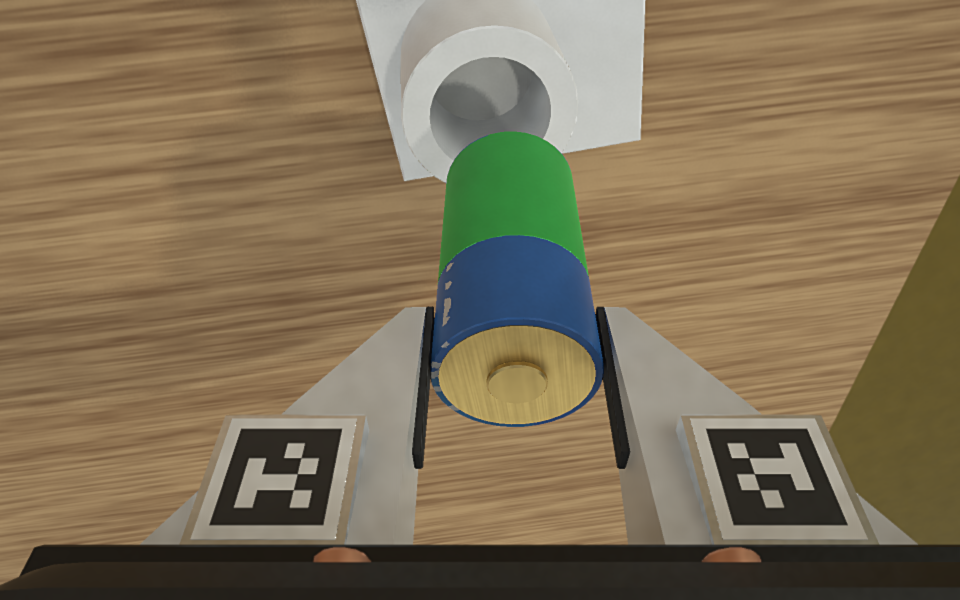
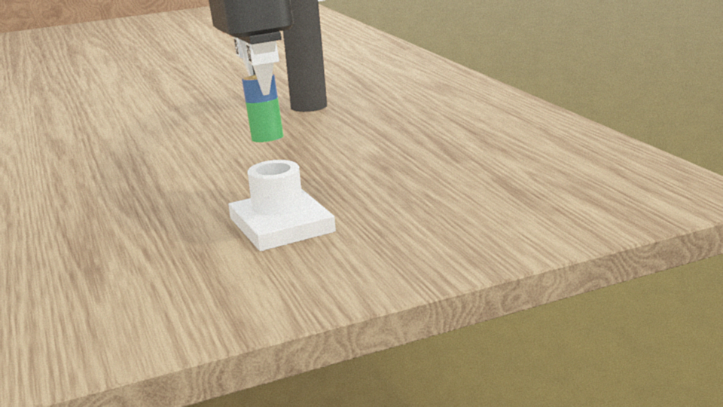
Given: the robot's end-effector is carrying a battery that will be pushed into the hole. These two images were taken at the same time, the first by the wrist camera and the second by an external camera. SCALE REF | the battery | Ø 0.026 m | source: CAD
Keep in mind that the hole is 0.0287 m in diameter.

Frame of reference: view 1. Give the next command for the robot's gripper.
Swing the battery's back end 6.3° right, pivoting on its tip. Move the battery 2.1 mm to the near side. Then slide it straight in.
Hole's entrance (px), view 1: [490, 117]
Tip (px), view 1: [509, 187]
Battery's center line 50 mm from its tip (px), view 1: [516, 379]
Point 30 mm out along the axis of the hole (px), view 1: [507, 187]
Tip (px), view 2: [267, 138]
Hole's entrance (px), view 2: [273, 168]
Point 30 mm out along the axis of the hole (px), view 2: [269, 133]
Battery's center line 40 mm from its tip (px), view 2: [260, 89]
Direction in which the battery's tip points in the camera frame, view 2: [0.12, 0.94, 0.31]
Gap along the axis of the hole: 26.8 mm
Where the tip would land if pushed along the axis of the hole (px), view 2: [271, 169]
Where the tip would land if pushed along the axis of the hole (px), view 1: [494, 124]
